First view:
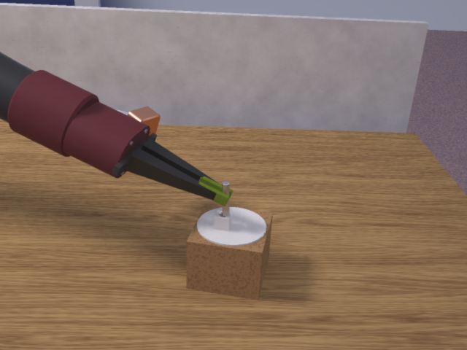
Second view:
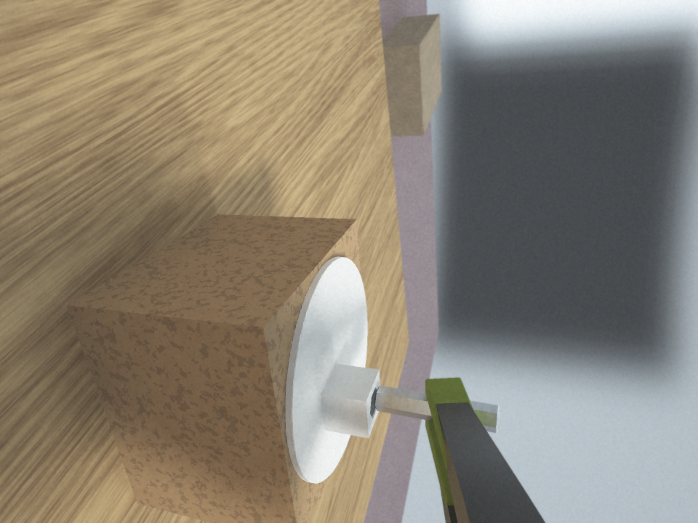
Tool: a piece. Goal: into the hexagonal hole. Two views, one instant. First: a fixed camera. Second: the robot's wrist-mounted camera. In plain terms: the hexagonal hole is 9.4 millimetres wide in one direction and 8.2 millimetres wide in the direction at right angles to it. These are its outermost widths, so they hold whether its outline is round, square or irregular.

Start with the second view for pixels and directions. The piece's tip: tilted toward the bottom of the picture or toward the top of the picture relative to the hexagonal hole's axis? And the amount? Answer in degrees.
Up, 1 degree
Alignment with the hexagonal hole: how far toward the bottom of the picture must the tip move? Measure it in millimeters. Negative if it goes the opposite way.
+1.7
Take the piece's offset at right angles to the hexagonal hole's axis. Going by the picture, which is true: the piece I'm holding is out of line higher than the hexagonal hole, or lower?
higher
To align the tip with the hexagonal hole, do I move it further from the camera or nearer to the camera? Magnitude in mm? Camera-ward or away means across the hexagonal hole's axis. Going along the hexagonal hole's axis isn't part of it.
Nearer, 2.3 mm
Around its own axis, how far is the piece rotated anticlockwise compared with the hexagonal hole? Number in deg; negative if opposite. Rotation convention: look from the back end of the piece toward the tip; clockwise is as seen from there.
-5
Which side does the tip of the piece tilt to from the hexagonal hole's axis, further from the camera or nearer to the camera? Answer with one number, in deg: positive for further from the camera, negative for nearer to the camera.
+2
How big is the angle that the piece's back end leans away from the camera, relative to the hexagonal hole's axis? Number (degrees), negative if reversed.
-2
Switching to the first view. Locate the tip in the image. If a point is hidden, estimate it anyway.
(225, 215)
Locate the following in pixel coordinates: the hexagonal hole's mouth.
(223, 214)
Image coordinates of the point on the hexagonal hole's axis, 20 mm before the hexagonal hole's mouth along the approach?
(223, 198)
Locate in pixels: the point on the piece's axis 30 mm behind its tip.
(225, 189)
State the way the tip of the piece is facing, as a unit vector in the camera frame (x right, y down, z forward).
[-0.01, 0.89, 0.45]
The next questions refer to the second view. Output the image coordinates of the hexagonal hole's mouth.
(374, 402)
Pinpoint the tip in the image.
(377, 397)
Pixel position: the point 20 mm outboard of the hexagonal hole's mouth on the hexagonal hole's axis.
(436, 412)
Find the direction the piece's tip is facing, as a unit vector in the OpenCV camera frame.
[-0.94, -0.07, 0.34]
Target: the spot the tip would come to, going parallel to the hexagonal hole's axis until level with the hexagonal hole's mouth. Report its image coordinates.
(376, 397)
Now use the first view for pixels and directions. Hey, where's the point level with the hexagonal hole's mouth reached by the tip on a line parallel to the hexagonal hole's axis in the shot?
(225, 215)
